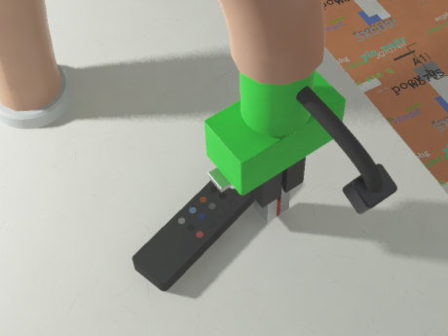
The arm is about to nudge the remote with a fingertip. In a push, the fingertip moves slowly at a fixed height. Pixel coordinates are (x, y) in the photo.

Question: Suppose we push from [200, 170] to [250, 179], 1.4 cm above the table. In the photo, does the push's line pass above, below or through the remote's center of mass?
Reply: Above it

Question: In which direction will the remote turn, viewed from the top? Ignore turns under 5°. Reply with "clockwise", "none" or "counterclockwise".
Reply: clockwise
